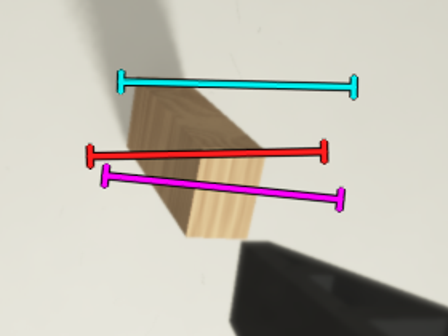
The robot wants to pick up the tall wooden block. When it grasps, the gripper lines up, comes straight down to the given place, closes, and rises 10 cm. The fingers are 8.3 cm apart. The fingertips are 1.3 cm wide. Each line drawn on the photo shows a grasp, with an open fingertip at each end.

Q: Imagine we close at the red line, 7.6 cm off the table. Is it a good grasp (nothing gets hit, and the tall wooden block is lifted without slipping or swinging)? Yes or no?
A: Yes
